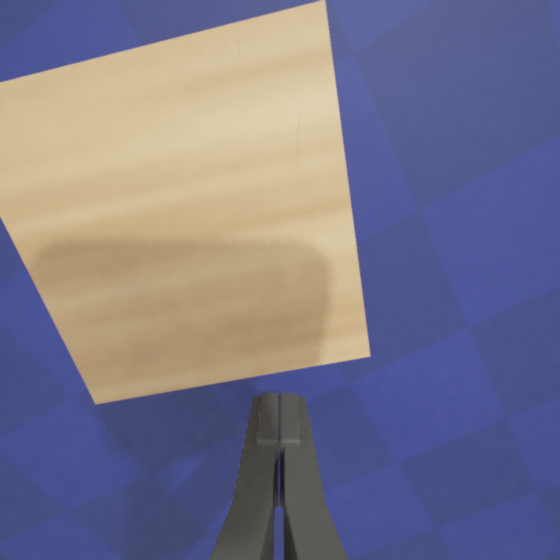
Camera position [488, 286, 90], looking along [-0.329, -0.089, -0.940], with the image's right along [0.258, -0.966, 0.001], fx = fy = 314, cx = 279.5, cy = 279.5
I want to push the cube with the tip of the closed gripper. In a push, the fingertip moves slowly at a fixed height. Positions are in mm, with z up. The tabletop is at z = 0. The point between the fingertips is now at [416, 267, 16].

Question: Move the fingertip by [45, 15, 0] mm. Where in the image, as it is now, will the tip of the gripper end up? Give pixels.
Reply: [265, 277]

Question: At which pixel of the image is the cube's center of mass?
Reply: [217, 219]

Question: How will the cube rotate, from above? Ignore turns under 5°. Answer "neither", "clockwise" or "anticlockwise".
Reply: anticlockwise

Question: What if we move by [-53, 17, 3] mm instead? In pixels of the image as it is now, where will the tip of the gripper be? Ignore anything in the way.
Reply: [193, 538]
